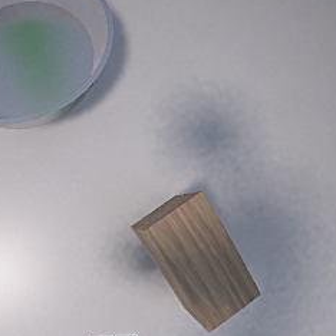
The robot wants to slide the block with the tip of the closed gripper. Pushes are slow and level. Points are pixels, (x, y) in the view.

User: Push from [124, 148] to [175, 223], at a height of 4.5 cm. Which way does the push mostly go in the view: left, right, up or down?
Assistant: down

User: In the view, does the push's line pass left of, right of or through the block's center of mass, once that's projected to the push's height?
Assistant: Through it

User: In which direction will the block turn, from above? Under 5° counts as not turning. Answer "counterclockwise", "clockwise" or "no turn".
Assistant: no turn
